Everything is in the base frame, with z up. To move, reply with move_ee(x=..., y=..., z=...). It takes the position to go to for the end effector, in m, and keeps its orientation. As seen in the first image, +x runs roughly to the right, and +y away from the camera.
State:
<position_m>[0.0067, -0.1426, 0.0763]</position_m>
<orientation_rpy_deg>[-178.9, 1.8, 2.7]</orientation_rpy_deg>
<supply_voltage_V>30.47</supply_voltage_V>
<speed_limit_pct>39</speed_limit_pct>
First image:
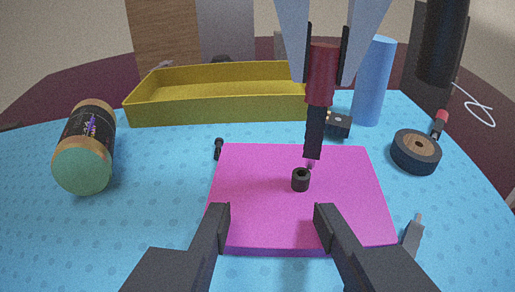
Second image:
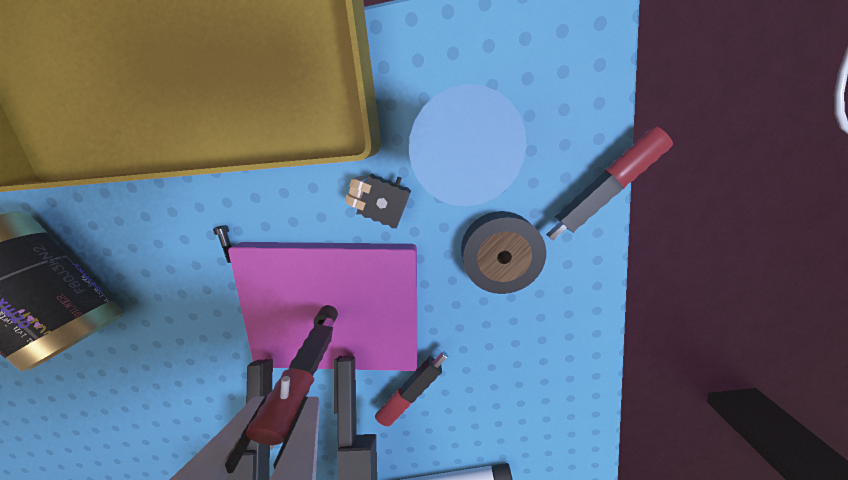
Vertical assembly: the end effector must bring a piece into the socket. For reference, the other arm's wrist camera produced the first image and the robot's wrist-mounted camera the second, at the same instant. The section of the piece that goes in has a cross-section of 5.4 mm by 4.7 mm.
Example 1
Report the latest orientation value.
[-178.9, 1.8, 2.7]
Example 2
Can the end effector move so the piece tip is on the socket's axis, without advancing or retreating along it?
move_ee(x=0.0021, y=-0.1457, z=0.0763)
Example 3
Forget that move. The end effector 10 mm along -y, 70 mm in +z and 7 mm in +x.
move_ee(x=0.0137, y=-0.1526, z=0.1463)
